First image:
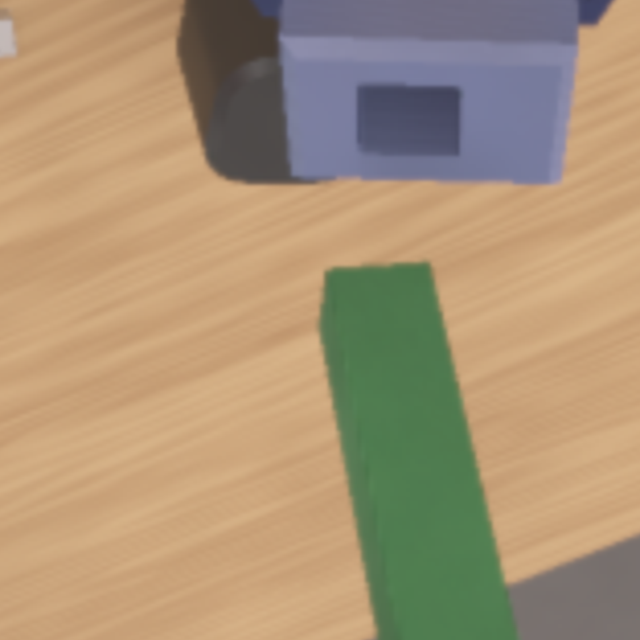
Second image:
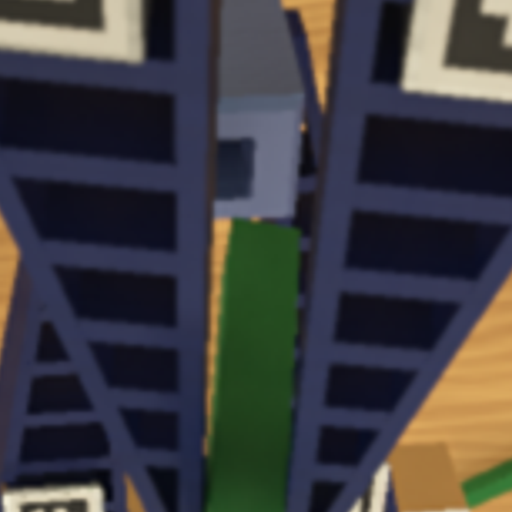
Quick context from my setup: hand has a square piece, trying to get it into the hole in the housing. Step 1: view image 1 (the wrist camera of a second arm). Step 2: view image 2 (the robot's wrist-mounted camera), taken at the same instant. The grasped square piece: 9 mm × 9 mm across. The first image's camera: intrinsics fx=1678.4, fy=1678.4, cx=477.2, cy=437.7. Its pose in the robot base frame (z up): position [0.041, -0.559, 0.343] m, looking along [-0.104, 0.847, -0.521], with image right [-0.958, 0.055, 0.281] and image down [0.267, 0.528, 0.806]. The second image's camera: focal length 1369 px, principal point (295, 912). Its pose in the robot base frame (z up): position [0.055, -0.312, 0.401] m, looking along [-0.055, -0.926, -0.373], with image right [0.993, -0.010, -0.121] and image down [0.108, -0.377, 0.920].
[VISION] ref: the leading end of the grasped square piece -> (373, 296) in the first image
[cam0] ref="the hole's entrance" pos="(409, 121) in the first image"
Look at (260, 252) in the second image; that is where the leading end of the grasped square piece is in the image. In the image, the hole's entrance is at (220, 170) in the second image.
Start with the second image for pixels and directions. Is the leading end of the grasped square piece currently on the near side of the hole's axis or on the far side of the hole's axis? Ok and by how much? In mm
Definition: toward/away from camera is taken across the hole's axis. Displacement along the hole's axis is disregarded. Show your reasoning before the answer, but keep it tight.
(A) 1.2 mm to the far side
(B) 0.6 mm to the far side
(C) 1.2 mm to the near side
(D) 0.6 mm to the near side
The second image: leading end at (260, 252), hole at (220, 170)
The first image: leading end at (373, 296), hole at (409, 121)
Let g be the gap along the axis, d the offset away from the second image's camera, and s the offset to the right in the second image
s ≈ 3.0 mm
In the second image it looks 10.2 mm out along the axis: 0.62 g + 0.78 d - 0.01 s = 10.2
In the first image it looks 14.7 mm out along the axis: 0.75 g - 0.64 d + 0.16 s = 14.7
Solving: g = 18.0 mm, d = -1.2 mm
Answer: C

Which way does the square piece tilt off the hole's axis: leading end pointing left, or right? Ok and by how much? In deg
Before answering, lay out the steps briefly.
Leading end at (260, 252)
30 mm back along its center line: (248, 428)
If it were straight, that would be at (298, 429)
The difference has a component of 48.7 px left
At about 8.28 px/mm, that's 48.7 / 8.28 = 5.9 mm
Its tail end leans asin(5.9 / 30) = 11° that way, so its leading end points right
Answer: right, 11°

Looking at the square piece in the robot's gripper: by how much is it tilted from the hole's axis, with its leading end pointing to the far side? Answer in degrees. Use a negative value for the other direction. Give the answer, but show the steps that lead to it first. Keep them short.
If it were straight, the square piece would be seen about 42° from end-on
It's seen about 40° from end-on
Its tail end leans 42 - 40 = 2° to the near side, so its leading end points to the far side
Answer: 2

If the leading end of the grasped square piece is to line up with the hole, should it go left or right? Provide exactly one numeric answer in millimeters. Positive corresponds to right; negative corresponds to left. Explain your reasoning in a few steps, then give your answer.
Leading end at (260, 252), hole at (220, 170)
Gap along the axis ≈ 18.0 mm
Pushed straight in, it lands at (239, 156)
Its miss has a component of 22.2 px right
Scale that way ≈ 7.4 px/mm
Offset = 22.2 / 7.4 = 3.0 mm
Answer: -3.0

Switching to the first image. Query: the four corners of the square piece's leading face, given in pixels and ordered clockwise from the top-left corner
(325, 268), (431, 260), (418, 322), (317, 330)

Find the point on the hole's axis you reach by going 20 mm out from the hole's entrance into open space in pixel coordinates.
(404, 303)

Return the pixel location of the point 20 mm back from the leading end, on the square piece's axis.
(416, 500)

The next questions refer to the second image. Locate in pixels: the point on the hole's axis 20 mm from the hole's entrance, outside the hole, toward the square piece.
(242, 277)

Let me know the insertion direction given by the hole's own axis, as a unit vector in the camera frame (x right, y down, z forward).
[-0.17, -0.91, 0.39]

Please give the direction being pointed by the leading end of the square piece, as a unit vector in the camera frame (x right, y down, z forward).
[0.04, -0.91, 0.42]

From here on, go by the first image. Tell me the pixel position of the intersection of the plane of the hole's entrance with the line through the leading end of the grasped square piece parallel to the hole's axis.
(380, 134)
